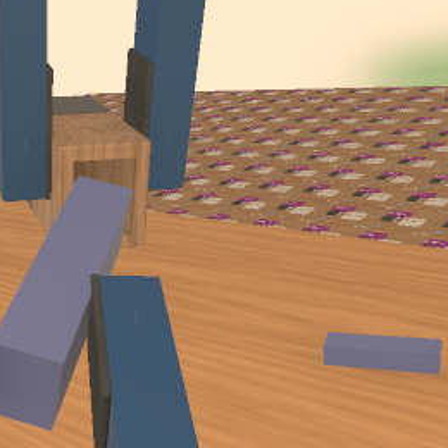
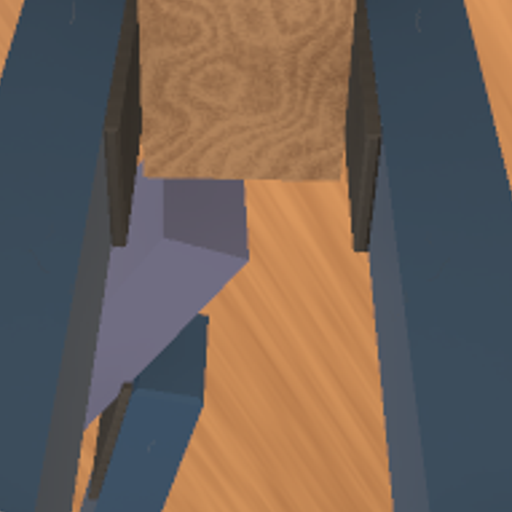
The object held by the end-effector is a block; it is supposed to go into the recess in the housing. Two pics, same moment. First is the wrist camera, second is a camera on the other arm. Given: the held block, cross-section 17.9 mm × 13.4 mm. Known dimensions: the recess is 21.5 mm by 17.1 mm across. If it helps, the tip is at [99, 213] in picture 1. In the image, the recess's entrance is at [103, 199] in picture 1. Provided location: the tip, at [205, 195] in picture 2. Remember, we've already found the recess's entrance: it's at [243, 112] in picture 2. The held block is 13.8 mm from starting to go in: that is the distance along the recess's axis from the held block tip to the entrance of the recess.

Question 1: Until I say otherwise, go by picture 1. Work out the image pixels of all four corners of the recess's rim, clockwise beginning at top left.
[73, 161], [136, 157], [132, 234], [72, 239]

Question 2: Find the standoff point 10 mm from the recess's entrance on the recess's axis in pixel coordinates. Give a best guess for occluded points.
[114, 212]

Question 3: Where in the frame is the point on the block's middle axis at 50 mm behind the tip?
[42, 341]

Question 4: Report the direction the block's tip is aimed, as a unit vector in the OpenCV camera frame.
[0.27, -0.60, 0.76]

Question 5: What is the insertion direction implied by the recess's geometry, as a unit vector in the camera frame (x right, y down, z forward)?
[-0.22, -0.45, 0.86]

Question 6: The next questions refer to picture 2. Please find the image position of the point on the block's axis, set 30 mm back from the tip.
[116, 298]

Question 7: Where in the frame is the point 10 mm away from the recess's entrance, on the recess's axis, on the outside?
[241, 169]

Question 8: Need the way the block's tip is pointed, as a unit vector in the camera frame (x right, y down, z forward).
[0.50, -0.64, -0.59]

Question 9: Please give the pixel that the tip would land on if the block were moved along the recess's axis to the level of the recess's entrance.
[205, 117]

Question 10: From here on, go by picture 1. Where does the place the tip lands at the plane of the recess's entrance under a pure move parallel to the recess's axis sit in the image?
[85, 196]

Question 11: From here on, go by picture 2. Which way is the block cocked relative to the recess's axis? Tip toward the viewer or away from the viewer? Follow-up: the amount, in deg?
Toward, 12°

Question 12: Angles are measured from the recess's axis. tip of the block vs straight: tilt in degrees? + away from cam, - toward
-12°

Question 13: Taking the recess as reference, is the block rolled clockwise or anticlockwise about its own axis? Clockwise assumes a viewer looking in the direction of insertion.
Clockwise

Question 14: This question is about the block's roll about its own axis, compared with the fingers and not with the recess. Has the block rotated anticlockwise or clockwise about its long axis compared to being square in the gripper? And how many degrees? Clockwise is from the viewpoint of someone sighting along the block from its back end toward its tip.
Clockwise, 6°

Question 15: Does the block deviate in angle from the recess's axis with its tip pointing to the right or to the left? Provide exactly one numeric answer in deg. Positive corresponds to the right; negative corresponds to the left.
28

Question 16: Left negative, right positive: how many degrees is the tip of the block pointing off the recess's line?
28°

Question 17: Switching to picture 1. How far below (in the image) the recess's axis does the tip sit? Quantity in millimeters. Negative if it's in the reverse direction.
-1.3

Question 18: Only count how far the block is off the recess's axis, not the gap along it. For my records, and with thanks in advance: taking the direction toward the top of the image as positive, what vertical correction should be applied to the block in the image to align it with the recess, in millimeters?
-1.3 mm
